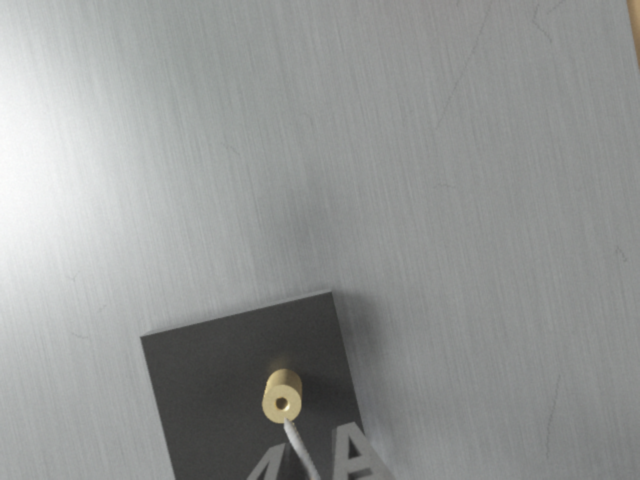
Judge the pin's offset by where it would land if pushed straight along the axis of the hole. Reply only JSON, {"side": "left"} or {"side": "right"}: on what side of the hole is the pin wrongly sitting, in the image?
{"side": "right"}

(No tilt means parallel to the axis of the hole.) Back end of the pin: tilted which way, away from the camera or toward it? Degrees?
Away from the camera, 5°

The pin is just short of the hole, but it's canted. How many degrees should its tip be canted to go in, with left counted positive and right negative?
-19°

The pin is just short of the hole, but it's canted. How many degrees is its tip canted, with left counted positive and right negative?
+19°
